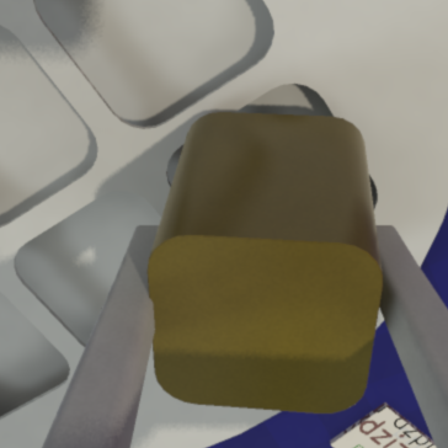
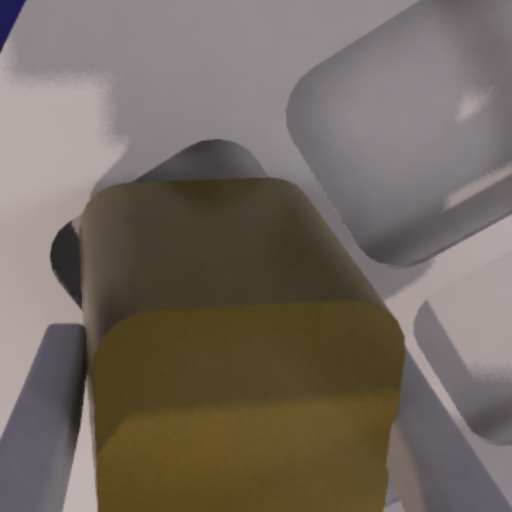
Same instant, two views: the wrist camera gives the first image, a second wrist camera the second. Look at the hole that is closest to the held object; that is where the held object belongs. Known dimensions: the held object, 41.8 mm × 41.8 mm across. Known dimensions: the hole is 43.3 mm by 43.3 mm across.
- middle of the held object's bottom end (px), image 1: x=272, y=193
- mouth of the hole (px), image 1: x=273, y=186
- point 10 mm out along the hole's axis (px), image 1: x=275, y=205
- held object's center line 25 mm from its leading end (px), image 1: x=267, y=251
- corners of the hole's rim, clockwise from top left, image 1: x=151, y=164, x=304, y=68, x=390, y=208, x=246, y=286
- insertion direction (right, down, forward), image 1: [0.01, -0.52, 0.85]
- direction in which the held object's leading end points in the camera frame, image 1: [0.10, -0.57, 0.81]
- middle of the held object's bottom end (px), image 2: x=195, y=289
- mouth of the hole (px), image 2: x=192, y=275
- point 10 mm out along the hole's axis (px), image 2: x=194, y=301
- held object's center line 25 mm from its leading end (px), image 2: x=217, y=353
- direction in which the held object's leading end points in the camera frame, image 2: [-0.10, -0.48, 0.87]
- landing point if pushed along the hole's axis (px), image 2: x=194, y=277
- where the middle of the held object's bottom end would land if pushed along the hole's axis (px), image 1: x=271, y=184
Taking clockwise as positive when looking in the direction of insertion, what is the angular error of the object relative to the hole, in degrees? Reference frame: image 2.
34°
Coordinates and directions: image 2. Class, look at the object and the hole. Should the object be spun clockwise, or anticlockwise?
anticlockwise
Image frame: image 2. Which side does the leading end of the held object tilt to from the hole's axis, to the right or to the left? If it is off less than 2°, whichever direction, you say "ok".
left
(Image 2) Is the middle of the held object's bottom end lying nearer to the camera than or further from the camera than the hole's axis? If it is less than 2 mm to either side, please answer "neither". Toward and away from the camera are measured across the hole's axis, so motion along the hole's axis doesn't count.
neither
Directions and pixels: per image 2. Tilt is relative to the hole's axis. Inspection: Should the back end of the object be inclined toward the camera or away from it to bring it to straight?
The back end should be inclined 3° away from the camera.
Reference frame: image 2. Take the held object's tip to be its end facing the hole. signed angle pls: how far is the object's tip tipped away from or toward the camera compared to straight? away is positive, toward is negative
+3°
